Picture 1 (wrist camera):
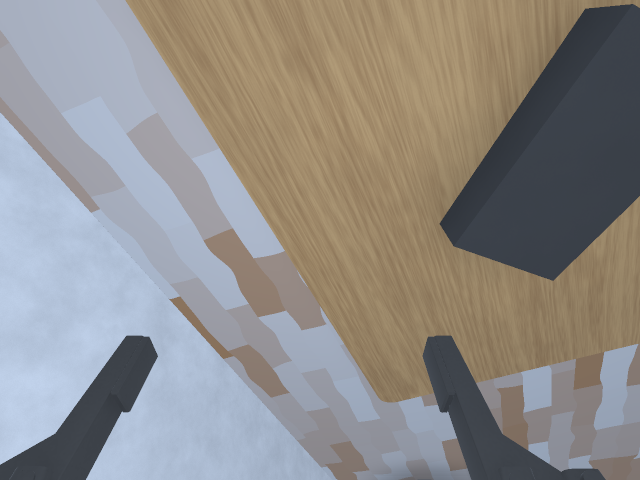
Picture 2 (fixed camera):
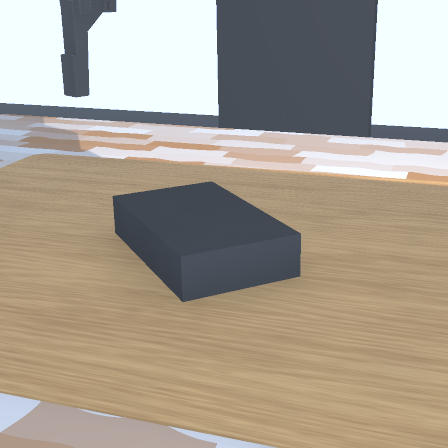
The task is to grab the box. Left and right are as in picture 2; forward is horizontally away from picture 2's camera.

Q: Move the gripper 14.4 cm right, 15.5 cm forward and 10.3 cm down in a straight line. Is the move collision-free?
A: No
